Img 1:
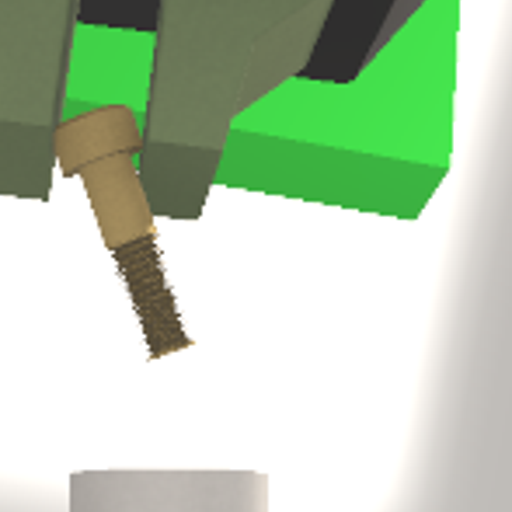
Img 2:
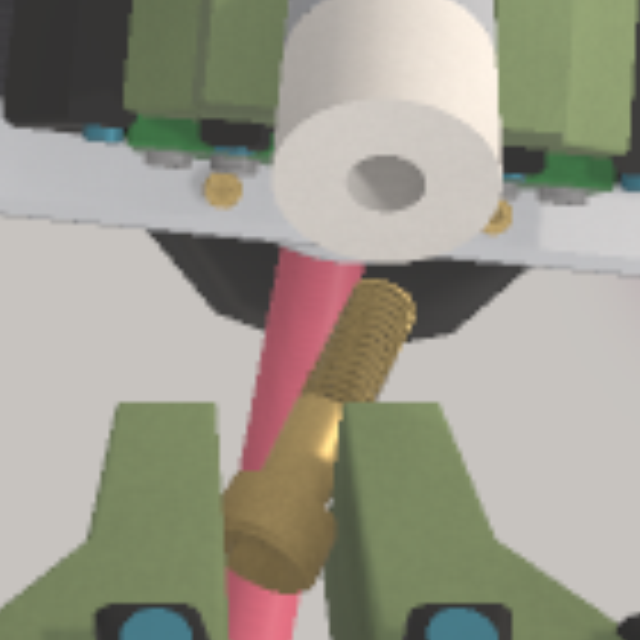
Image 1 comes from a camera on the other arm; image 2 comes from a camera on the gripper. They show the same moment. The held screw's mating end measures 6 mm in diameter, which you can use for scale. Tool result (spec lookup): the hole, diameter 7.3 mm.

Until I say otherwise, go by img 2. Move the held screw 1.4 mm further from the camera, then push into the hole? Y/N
No. That move goes the wrong way. Tilt the held screw's rear end 20.4 degrees to the right and 6.0 degrees nearer to the camera, pivoting on its tip. Move the held screw 1.4 mm nearer to the camera. Then slide it straight in.
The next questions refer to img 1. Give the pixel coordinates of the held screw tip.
(171, 353)
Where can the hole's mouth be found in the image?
(168, 473)
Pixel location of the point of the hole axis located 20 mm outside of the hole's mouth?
(167, 288)
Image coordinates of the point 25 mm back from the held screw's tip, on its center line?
(93, 131)
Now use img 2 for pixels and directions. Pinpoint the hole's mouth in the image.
(385, 184)
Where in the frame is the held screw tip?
(385, 300)
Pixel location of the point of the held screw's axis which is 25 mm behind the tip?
(265, 545)
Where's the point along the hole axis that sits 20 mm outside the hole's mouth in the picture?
(381, 355)
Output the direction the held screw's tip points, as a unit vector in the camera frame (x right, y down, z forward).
[0.45, -0.66, 0.61]
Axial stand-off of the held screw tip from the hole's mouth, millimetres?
12.7 mm
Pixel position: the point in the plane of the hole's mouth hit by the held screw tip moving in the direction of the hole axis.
(387, 194)
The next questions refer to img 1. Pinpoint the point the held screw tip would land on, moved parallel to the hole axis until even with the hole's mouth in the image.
(172, 473)
